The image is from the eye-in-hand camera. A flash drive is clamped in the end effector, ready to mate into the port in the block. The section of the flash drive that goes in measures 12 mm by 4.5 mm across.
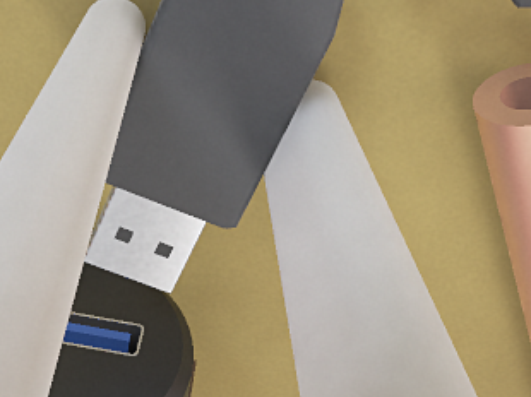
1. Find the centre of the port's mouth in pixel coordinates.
(94, 332)
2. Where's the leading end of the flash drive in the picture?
(128, 269)
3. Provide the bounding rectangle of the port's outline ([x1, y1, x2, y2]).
[45, 311, 142, 354]
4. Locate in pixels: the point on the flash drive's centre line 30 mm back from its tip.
(224, 64)
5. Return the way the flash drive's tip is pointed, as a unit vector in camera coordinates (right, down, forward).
[-0.40, 0.86, 0.32]
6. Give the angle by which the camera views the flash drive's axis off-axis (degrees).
58°
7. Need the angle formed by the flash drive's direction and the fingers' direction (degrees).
90°
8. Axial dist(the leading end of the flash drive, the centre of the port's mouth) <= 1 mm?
No
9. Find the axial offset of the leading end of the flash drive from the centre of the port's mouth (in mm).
14.0 mm
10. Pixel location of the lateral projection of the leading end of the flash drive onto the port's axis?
(99, 260)
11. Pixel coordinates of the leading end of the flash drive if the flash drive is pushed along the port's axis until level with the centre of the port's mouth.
(122, 341)
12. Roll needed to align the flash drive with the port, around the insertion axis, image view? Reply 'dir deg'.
cw 4
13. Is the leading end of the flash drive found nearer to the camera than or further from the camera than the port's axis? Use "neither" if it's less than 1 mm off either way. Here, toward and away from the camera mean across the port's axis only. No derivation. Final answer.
Nearer
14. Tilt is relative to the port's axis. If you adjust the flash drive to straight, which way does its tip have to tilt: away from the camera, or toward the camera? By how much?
Away from the camera, 12 degrees
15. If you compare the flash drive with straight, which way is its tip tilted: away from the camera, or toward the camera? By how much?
Toward the camera, 12 degrees
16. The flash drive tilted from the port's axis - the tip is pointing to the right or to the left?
Left
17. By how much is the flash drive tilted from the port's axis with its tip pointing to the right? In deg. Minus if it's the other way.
-18
